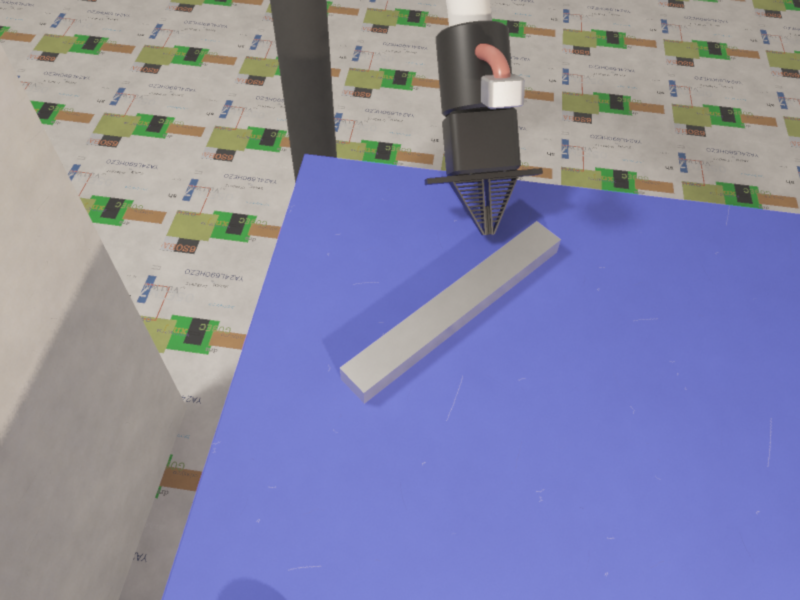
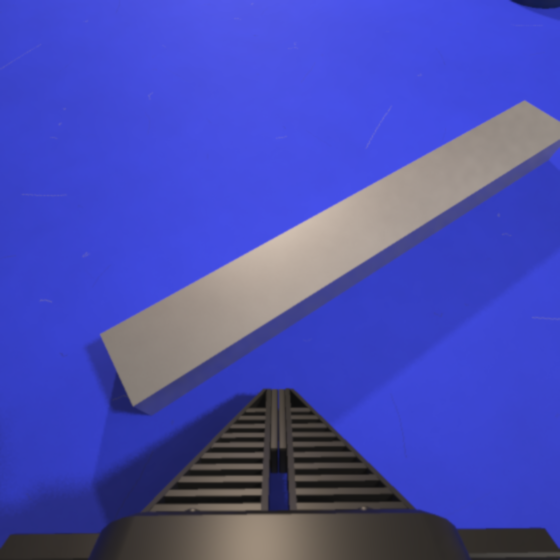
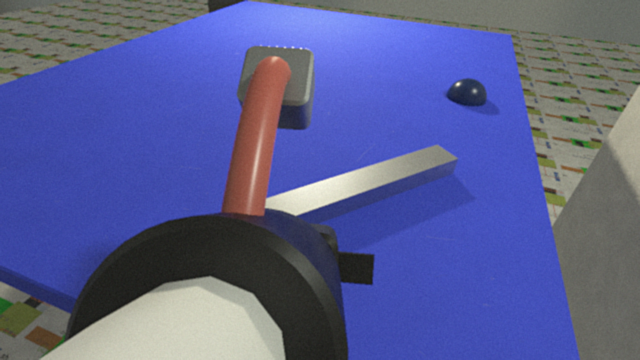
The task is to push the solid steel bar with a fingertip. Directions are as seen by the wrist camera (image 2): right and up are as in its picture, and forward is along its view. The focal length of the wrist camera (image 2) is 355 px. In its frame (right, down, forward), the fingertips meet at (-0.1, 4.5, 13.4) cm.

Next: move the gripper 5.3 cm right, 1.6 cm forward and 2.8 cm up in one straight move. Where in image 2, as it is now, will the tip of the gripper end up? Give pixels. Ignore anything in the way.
(403, 321)

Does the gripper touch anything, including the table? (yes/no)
no
